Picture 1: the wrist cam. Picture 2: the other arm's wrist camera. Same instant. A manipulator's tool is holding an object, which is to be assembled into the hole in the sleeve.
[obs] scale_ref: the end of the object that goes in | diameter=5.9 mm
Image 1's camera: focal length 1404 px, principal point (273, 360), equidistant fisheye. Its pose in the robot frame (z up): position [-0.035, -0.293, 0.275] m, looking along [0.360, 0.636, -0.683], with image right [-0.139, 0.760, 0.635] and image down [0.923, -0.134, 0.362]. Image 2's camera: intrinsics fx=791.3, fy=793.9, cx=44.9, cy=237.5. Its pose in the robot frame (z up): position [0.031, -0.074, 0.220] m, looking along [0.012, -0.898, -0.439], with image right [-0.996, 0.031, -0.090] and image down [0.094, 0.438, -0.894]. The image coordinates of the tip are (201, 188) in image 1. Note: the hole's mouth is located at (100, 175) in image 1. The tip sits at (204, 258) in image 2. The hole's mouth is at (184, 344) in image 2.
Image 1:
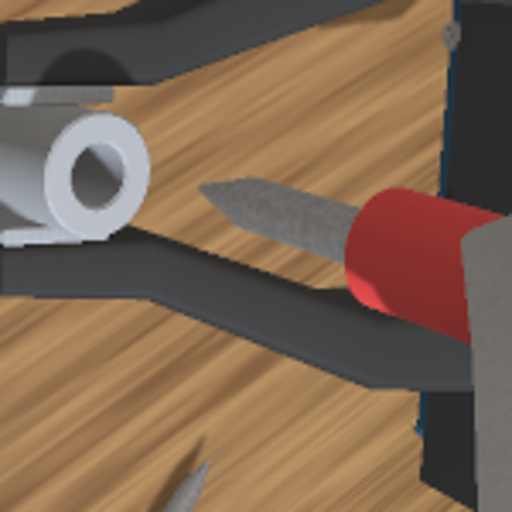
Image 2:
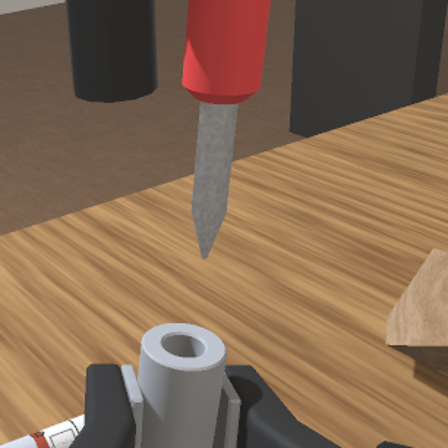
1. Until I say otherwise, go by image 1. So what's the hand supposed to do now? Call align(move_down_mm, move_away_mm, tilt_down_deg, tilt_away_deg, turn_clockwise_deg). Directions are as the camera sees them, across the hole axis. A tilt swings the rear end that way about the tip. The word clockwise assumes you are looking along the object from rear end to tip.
align(1.5, -1.0, -2, 0, 0)
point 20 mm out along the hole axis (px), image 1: (197, 201)
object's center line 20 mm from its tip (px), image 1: (318, 225)
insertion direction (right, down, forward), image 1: [-0.65, -0.25, 0.72]
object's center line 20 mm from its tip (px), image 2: (214, 148)
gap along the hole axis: 19 mm
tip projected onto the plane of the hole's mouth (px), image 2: (192, 348)
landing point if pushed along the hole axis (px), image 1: (109, 165)
